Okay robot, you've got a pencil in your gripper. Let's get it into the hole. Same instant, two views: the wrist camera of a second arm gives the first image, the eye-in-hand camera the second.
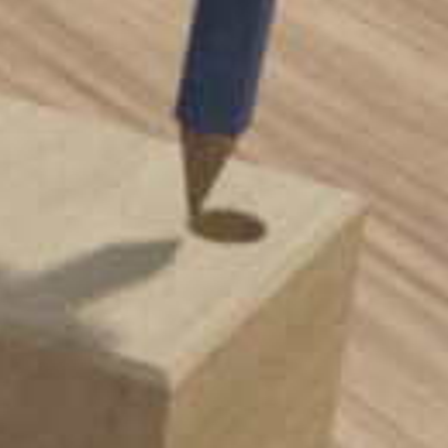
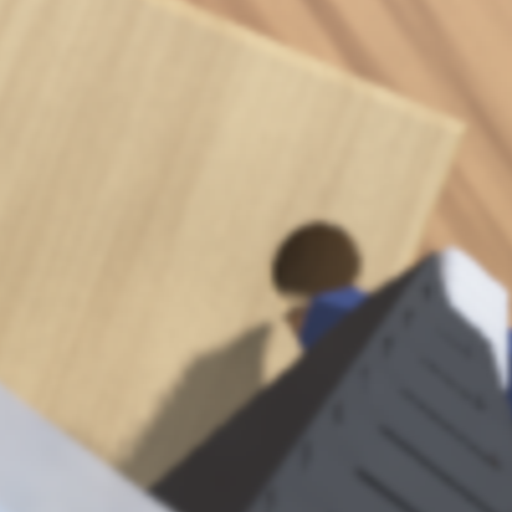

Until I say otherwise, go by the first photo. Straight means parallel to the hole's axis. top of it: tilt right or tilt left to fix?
left

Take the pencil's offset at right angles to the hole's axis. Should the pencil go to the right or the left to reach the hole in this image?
The right

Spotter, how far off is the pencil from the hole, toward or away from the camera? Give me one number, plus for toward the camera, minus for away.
+3.5 mm

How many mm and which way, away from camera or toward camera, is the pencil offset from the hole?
3.5 mm toward the camera.

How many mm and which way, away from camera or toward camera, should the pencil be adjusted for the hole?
3.5 mm away from the camera.

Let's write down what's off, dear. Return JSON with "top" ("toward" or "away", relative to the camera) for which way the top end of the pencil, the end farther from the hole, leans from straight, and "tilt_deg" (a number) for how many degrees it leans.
{"top": "away", "tilt_deg": 6}

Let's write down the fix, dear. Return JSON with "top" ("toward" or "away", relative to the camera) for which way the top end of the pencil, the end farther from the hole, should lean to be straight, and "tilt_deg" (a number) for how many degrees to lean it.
{"top": "toward", "tilt_deg": 6}

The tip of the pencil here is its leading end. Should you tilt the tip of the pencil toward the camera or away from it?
away
